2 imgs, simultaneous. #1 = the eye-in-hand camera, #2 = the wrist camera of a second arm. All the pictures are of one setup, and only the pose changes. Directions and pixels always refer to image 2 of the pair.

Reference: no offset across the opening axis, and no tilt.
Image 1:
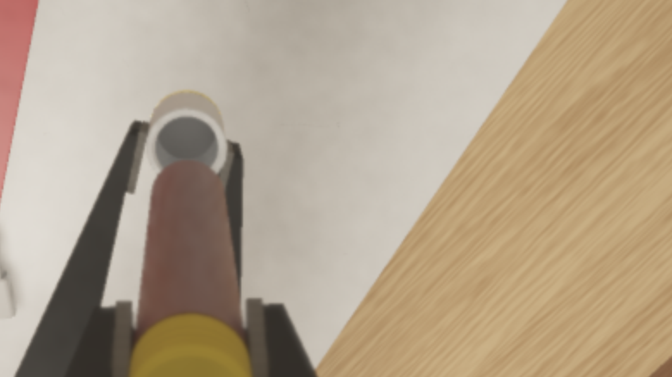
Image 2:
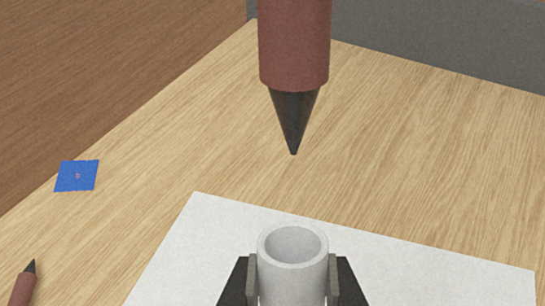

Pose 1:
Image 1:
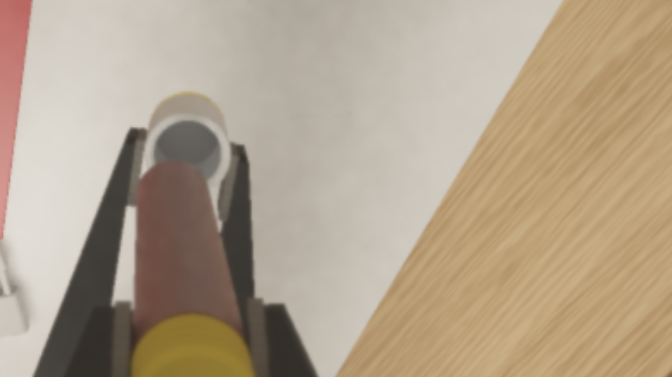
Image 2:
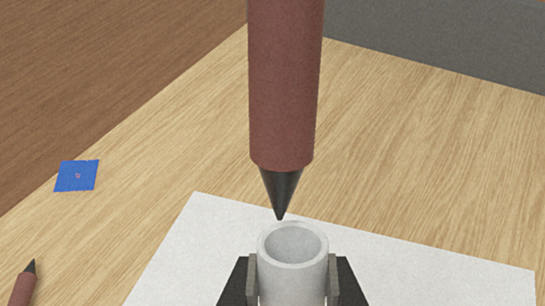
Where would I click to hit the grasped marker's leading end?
(279, 219)

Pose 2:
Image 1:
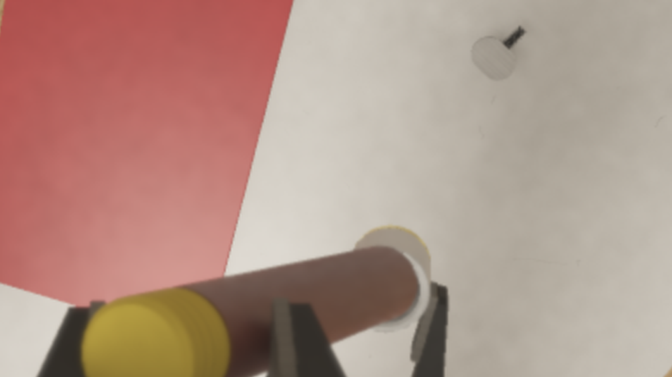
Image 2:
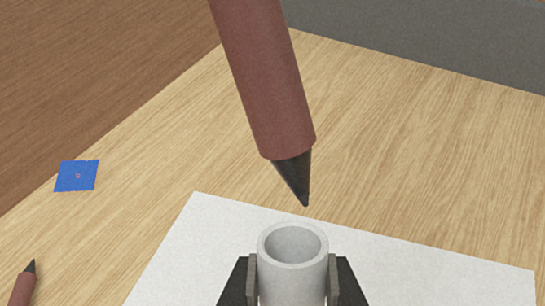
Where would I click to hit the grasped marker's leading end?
(305, 205)
